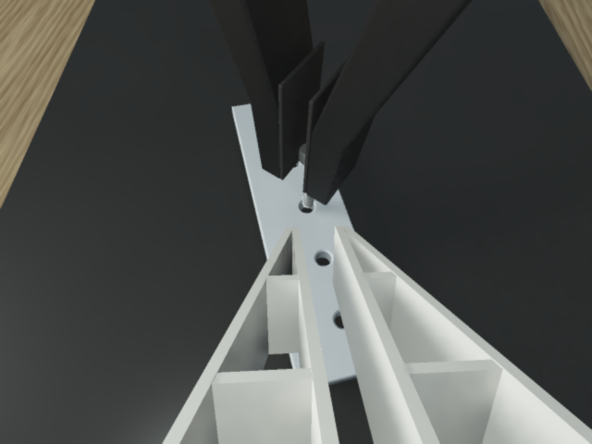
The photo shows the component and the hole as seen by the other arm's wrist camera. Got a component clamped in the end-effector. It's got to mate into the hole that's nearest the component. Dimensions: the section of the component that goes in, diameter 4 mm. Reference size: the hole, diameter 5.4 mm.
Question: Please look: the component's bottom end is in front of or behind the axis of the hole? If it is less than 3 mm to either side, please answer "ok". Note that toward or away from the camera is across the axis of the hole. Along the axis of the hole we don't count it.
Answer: ok

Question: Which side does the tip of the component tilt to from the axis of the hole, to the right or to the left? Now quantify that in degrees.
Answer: Unclear from this view: probably between 4° left and 25° right. I'd look again from closer, or from another side.

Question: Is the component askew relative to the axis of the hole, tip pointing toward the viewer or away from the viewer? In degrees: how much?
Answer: Hard to tell from this view: somewhere between 31° toward and 3° away. I'd look again from closer, or from another side.

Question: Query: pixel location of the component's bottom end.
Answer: (308, 204)

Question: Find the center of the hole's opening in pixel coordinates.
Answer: (307, 206)

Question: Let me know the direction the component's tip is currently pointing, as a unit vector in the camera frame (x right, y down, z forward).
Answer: [-0.02, 0.69, 0.72]

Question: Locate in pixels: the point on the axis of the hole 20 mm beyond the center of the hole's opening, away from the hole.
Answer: (310, 171)

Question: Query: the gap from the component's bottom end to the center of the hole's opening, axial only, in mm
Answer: 2.0

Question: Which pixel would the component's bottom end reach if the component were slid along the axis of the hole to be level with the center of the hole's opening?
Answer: (307, 207)
